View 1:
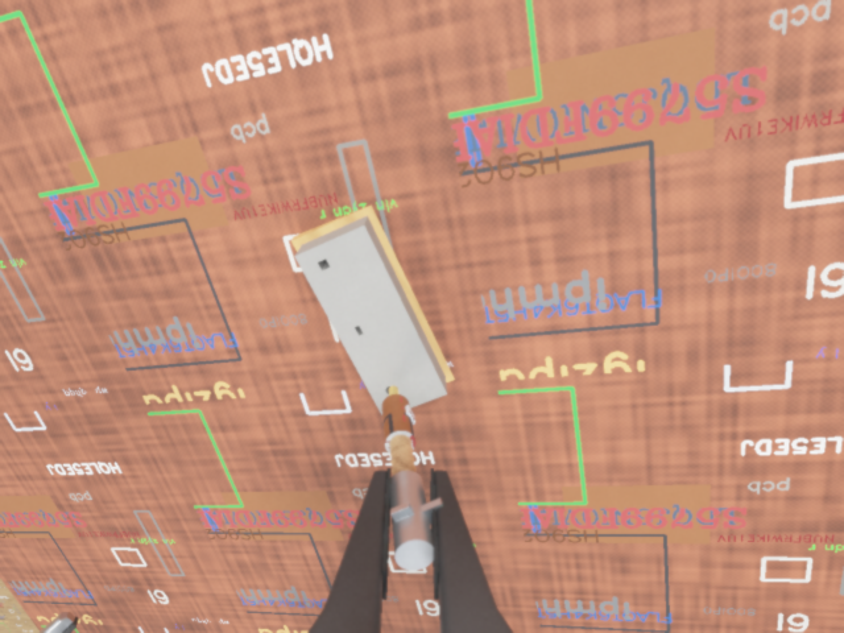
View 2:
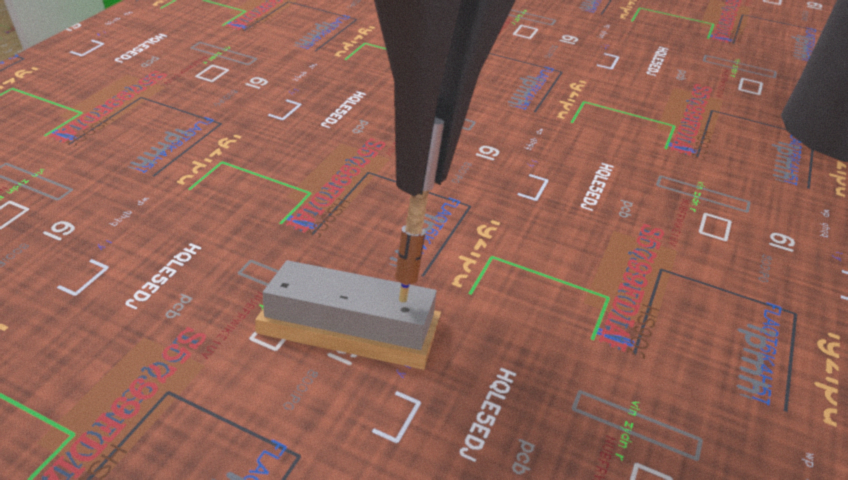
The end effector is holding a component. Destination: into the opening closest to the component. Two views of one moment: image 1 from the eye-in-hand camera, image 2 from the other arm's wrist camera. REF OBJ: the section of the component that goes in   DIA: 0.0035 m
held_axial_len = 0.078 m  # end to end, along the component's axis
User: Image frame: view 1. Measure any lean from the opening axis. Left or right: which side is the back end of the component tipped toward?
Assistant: Right
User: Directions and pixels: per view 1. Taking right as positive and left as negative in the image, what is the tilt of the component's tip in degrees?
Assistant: -6°
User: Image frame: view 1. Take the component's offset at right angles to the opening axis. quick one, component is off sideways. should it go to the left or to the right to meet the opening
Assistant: to the left
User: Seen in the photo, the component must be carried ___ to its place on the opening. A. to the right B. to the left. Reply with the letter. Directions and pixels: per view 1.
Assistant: B
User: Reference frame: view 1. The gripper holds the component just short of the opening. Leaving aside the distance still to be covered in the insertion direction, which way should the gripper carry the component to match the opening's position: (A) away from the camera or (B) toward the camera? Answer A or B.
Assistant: A
